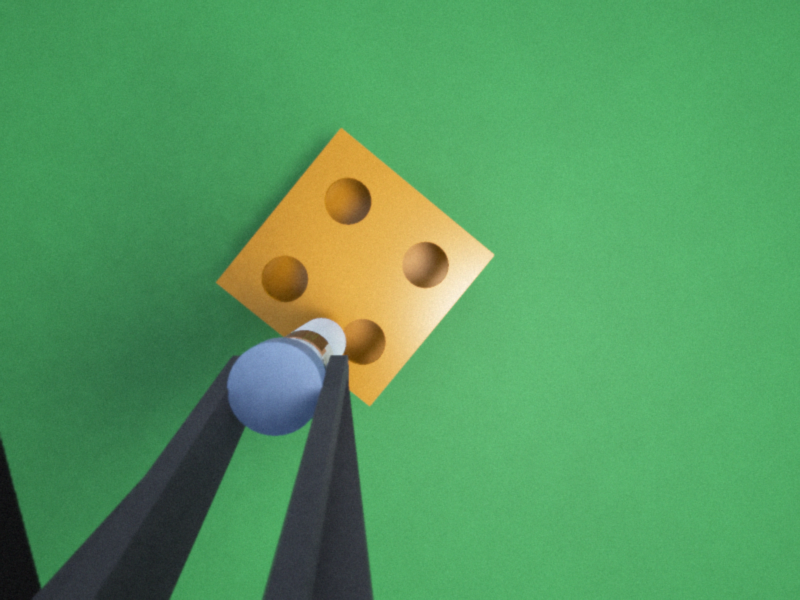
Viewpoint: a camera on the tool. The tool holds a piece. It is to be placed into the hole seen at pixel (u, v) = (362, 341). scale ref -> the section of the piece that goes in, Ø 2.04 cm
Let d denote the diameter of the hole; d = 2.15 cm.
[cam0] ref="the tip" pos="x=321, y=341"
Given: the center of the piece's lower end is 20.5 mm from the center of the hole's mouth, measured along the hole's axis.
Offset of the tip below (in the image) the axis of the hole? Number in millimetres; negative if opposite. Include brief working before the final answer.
Tip at x=321, y=341, hole at x=362, y=341
Gap along the axis ≈ 20.5 mm
Pushed straight in, it lands at x=327, y=336
Its miss has a component of 6.0 px up in the image
Scale that way ≈ 2.16 px/mm
Offset = 6.0 / 2.16 = 2.8 mm
Final answer: -2.8
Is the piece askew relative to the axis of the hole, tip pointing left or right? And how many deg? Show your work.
Tip at x=321, y=341
50 mm back along its center line: x=302, y=361
If it were straight, that would be at x=302, y=361
The difference has a component of 0.0 px left
At about 3.0 px/mm, that's 0.0 / 3.0 = 0.0 mm
Its tail end leans asin(0.0 / 50) = 0° that way
Final answer: 0°
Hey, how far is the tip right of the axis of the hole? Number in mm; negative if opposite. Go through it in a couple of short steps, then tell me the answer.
Tip at x=321, y=341, hole at x=362, y=341
Gap along the axis ≈ 20.5 mm
Pushed straight in, it lands at x=327, y=336
Its miss has a component of 34.7 px left
Scale that way ≈ 2.17 px/mm
Offset = 34.7 / 2.17 = 16.0 mm
Final answer: -16.0
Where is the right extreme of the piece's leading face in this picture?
x=343, y=341
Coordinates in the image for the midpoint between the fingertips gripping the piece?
x=295, y=372
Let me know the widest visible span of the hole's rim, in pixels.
46 px
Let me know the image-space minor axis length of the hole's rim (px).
46 px
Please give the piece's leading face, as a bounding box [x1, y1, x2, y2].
[300, 320, 343, 363]
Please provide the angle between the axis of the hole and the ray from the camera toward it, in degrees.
8°
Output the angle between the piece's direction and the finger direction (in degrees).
16°
